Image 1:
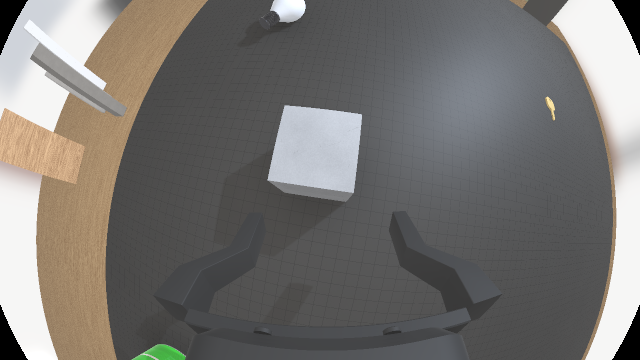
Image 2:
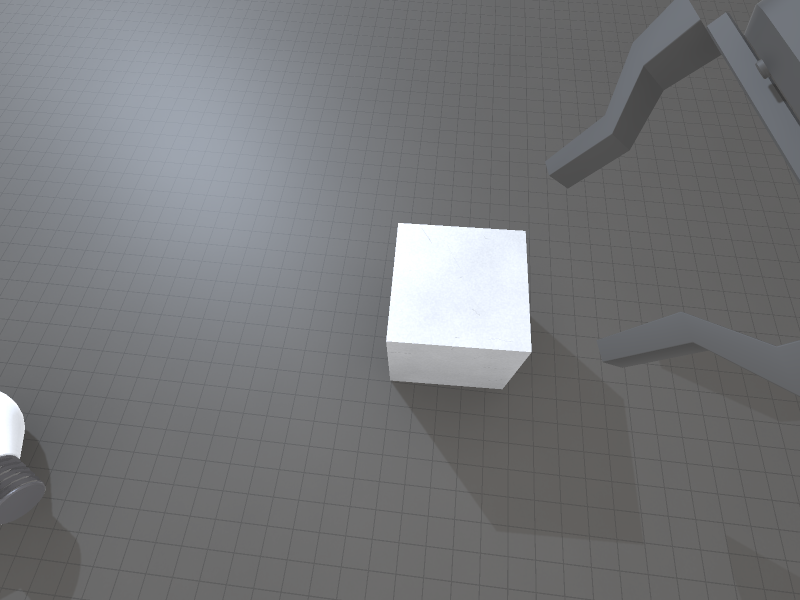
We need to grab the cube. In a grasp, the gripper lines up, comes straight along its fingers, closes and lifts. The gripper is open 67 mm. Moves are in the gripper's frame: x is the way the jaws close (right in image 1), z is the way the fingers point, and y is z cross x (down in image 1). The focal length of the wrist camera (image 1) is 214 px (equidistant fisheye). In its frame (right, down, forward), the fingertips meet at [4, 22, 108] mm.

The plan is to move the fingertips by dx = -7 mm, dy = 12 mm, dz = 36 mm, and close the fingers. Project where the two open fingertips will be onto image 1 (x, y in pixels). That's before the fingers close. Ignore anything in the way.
[270, 203] and [366, 202]

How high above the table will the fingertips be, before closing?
16 mm

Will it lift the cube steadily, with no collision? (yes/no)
no

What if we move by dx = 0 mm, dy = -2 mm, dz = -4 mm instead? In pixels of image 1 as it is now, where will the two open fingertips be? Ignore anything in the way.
[261, 224] and [393, 222]

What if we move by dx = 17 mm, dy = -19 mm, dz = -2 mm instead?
[292, 195] and [429, 192]

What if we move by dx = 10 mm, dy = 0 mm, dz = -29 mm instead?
[272, 266] and [426, 261]

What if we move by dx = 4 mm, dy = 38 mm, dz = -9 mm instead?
[279, 278] and [389, 277]

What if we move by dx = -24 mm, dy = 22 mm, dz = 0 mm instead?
[235, 248] and [344, 251]

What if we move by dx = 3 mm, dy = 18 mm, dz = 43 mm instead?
[286, 203] and [376, 202]

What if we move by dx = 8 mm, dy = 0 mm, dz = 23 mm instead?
[285, 198] and [393, 197]
